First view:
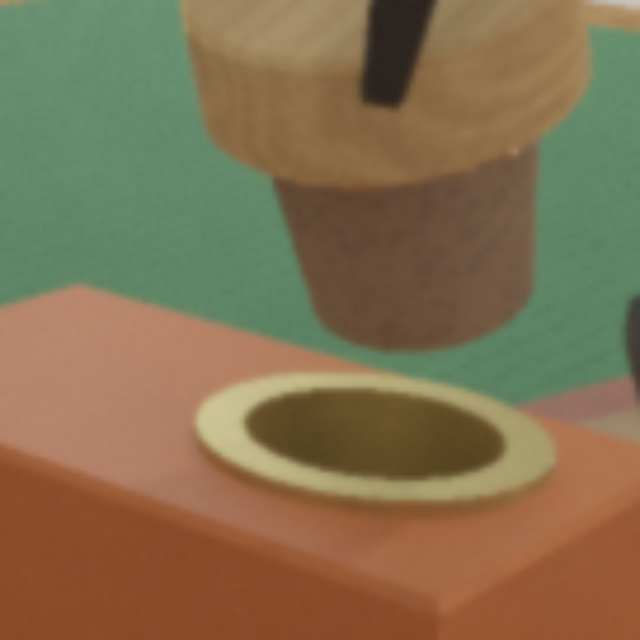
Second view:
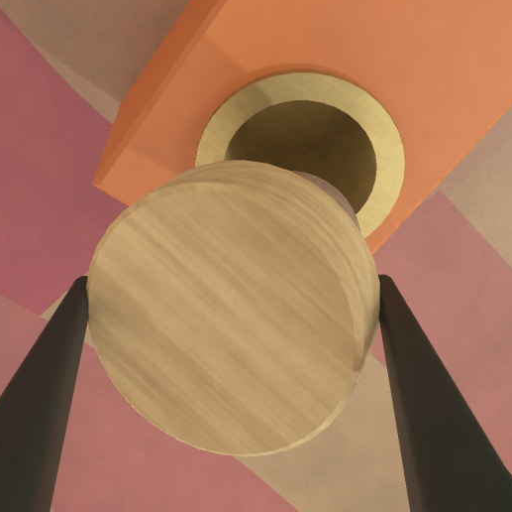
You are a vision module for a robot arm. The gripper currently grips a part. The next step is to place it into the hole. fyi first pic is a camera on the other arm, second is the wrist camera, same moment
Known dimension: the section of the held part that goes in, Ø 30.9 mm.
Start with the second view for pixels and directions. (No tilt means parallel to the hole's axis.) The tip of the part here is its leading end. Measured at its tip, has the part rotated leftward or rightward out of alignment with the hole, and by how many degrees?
Rightward, 16°
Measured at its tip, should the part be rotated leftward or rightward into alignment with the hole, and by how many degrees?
Leftward, 16°
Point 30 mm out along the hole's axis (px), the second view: (305, 250)
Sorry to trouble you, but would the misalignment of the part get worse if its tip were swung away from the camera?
Yes
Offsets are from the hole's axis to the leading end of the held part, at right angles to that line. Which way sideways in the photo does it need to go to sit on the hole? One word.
right
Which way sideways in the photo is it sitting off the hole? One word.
left
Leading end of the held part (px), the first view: (421, 287)
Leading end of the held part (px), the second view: (293, 237)
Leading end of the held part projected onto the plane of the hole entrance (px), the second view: (290, 189)
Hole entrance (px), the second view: (299, 172)
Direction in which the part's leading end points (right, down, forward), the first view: [0.20, 0.84, 0.50]
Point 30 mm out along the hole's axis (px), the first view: (392, 194)
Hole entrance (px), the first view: (373, 431)
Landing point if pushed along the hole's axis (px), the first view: (408, 438)
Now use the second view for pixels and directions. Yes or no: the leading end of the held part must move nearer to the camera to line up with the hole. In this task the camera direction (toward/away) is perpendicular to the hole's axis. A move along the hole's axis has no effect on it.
Yes
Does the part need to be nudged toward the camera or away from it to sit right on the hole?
Toward it
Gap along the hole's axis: 19.2 mm
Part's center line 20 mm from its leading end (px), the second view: (261, 274)
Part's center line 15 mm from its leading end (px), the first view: (406, 181)
